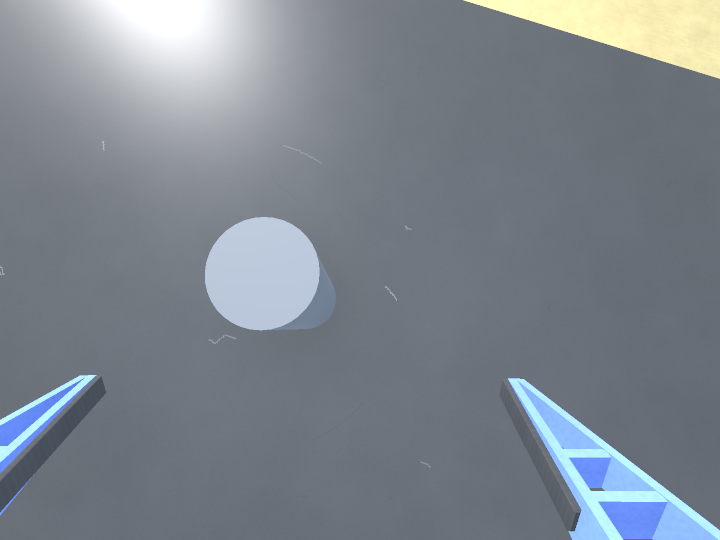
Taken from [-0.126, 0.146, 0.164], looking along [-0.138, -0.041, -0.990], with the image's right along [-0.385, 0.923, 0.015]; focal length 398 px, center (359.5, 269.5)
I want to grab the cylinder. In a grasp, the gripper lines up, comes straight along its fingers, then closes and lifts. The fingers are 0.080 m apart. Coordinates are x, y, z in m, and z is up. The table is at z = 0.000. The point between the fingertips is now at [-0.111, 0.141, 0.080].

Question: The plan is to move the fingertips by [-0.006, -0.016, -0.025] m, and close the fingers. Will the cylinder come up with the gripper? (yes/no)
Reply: no

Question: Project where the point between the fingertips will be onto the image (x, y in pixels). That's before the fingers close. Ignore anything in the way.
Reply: [269, 326]

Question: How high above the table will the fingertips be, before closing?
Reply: 0.056 m

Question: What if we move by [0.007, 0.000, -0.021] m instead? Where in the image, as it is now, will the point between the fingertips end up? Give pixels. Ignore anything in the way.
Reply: [303, 398]
